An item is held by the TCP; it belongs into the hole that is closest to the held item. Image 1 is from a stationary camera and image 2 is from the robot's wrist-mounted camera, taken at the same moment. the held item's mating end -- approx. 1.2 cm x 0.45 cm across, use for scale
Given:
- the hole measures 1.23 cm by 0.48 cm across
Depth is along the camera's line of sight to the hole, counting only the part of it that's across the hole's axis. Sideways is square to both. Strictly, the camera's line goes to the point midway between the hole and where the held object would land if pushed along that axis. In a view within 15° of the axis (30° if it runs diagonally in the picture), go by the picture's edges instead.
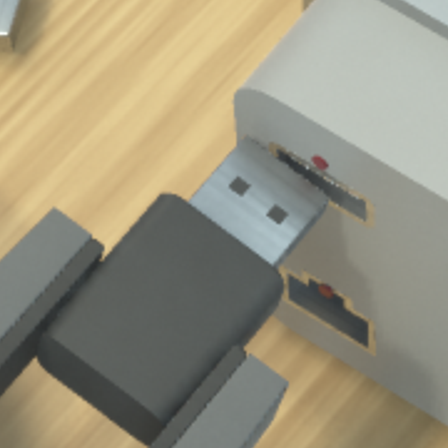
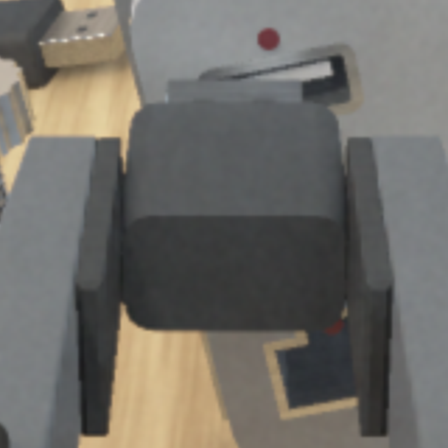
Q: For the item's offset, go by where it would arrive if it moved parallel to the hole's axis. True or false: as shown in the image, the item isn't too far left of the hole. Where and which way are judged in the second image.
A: False
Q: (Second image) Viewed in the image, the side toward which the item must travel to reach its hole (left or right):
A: Right
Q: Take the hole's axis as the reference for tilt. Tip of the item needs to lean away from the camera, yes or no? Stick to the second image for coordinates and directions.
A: No
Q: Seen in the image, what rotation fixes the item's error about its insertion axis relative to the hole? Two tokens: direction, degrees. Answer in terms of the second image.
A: anticlockwise 12.2
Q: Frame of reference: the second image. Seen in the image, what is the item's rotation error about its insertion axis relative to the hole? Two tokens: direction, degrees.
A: clockwise 12.2
